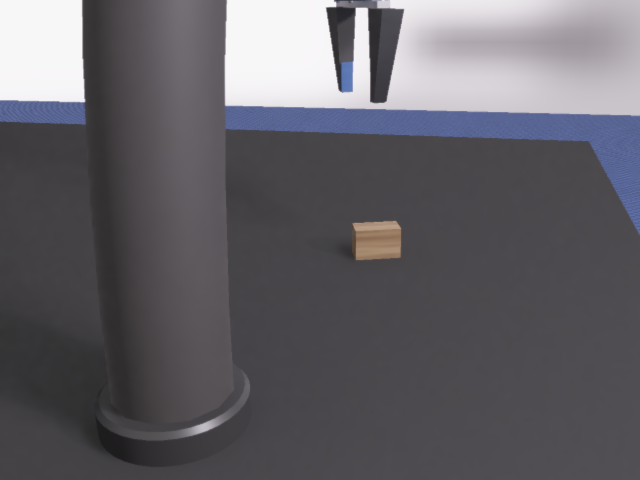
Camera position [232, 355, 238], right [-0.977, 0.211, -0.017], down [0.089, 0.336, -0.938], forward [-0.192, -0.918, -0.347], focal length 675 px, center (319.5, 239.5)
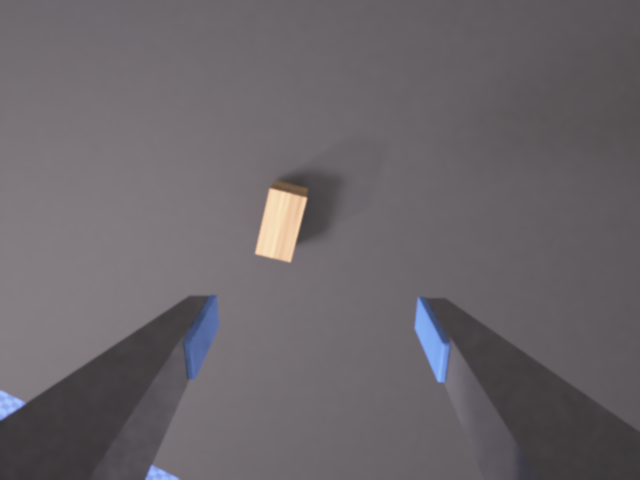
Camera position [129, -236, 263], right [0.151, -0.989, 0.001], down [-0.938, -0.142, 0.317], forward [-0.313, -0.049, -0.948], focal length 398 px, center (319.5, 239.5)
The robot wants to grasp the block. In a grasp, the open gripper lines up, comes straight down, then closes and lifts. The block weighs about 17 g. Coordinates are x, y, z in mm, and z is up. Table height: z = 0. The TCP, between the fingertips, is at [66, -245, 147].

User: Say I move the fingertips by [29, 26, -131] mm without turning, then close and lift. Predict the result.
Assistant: The fingers miss it, and close on air.

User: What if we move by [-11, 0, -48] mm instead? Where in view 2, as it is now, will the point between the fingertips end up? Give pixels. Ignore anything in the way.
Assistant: [314, 280]

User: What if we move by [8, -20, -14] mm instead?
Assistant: [376, 281]

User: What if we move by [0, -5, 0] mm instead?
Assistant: [332, 313]

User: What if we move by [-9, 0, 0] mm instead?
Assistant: [313, 334]

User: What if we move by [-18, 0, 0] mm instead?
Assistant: [309, 357]

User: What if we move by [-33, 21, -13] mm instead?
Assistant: [251, 364]

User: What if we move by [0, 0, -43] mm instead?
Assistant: [316, 263]

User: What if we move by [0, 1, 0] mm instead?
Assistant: [313, 312]
